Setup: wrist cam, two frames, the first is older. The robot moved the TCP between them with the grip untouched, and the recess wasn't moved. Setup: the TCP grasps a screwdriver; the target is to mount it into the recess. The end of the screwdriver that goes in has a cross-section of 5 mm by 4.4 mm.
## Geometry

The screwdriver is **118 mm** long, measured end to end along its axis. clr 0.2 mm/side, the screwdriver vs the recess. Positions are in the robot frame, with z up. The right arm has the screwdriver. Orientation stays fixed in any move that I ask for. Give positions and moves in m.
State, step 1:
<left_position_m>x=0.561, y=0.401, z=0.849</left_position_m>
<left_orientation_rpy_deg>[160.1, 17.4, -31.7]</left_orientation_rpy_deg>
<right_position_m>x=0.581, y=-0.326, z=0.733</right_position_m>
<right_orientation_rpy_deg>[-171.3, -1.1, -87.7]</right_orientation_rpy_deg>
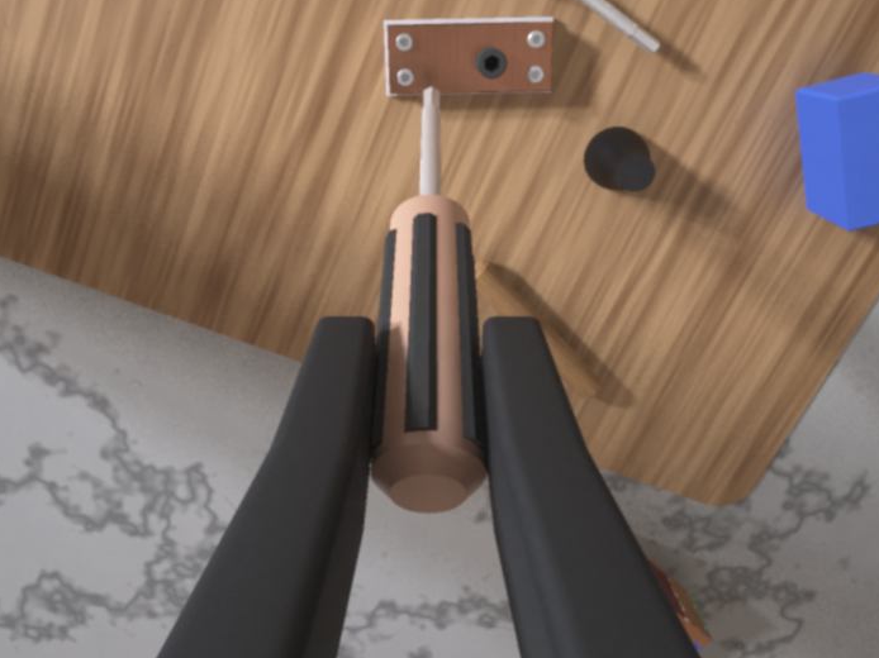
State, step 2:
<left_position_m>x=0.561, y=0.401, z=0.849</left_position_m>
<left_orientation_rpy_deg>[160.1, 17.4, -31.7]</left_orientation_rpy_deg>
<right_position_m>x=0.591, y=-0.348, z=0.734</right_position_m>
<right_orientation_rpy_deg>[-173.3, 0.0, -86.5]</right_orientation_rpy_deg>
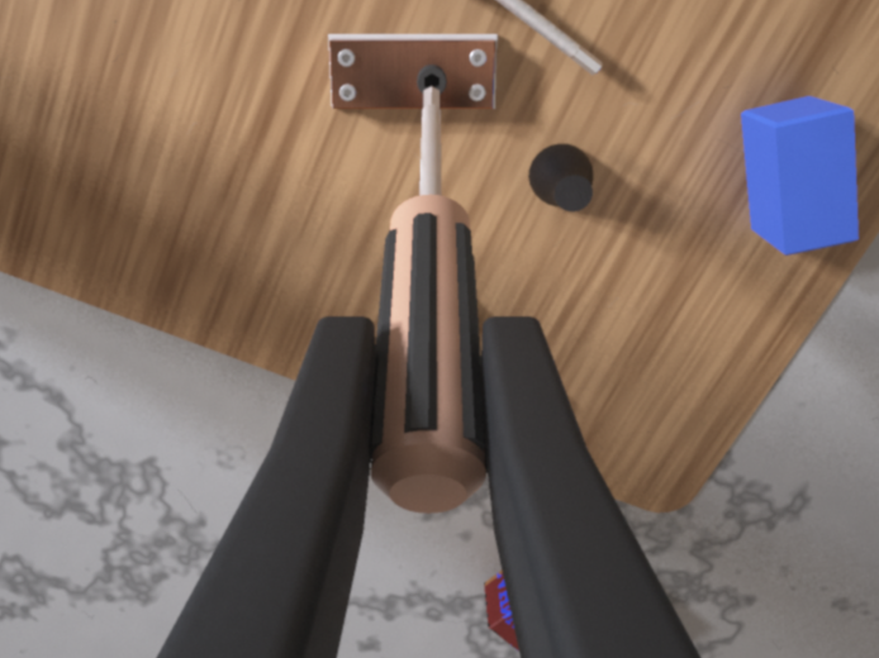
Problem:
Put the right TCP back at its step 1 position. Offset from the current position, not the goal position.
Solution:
x=-0.010, y=0.022, z=-0.001

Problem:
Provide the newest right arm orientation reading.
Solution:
[-173.3, 0.0, -86.5]
